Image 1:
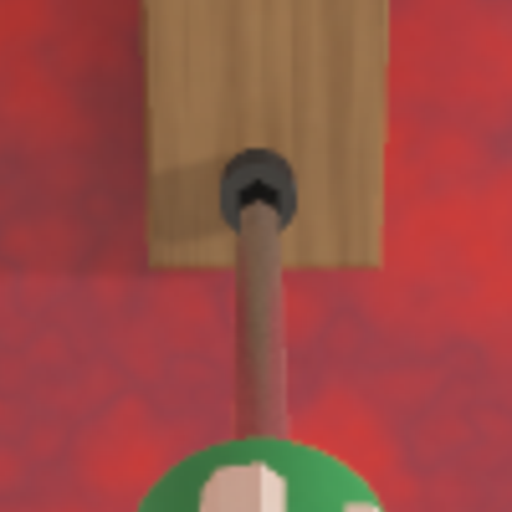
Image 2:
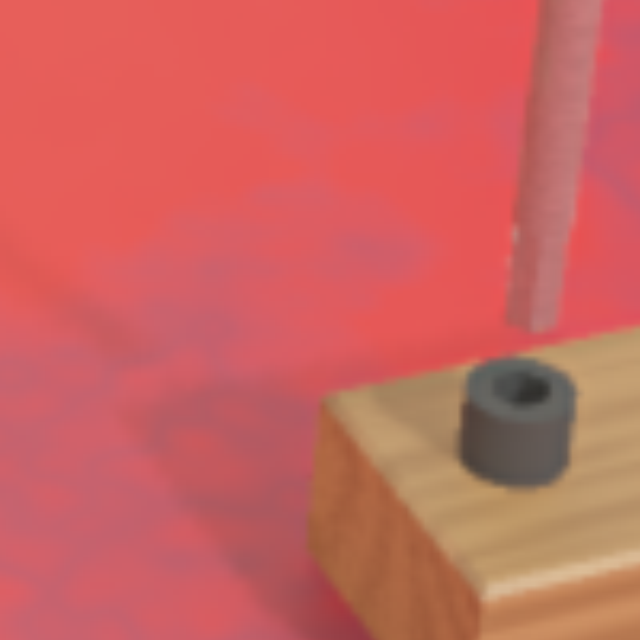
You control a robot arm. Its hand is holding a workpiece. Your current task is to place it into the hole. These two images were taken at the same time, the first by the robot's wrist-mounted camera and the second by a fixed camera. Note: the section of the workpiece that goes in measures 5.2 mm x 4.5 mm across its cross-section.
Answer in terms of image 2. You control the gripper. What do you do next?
It's lined up and straight, so push it straight in.
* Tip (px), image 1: (258, 220)
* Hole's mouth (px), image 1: (258, 201)
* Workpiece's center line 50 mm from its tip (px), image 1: (259, 380)
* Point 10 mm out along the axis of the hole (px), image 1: (258, 226)
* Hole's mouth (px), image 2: (521, 388)
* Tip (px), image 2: (530, 318)
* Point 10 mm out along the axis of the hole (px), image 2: (533, 293)
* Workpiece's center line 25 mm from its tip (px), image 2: (561, 68)
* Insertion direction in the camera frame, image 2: [0.00, 0.84, 0.54]
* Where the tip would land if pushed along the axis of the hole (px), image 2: (521, 389)
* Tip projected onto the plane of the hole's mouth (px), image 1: (258, 202)
